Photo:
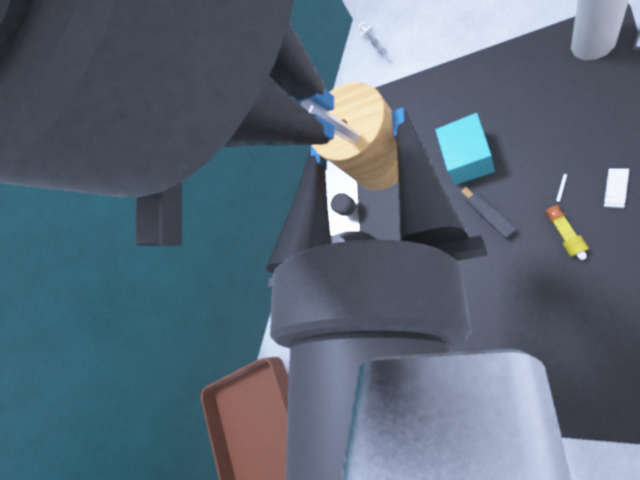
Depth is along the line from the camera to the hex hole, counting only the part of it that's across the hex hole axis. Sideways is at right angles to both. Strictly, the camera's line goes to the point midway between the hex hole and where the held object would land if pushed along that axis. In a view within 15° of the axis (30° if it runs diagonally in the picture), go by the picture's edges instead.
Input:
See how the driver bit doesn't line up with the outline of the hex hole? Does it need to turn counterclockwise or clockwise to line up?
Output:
counterclockwise
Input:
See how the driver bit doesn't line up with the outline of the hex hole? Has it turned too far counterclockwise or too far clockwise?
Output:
clockwise
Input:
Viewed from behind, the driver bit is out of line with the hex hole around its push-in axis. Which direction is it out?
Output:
Clockwise
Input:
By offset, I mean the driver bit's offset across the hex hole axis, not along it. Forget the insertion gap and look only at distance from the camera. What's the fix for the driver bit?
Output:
Move it away from the camera.
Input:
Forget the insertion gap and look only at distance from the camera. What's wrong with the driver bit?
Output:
Too close to the camera.
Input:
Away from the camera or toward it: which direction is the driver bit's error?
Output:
Toward the camera.
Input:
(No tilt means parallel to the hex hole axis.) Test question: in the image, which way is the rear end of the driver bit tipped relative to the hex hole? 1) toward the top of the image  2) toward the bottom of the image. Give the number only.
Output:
2
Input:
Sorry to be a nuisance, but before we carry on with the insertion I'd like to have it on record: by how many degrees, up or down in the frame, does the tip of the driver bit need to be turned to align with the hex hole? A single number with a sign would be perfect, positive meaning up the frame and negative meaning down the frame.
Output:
-6°
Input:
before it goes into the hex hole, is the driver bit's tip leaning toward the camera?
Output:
no
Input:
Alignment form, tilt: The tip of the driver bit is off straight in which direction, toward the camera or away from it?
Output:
The tip is off straight by 9° away from the camera.
